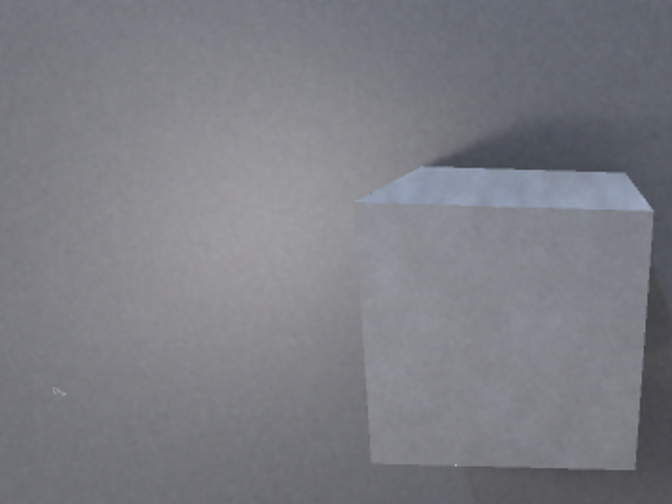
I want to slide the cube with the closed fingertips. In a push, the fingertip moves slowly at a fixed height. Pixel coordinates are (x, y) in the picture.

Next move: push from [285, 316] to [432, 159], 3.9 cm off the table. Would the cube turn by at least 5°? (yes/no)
yes
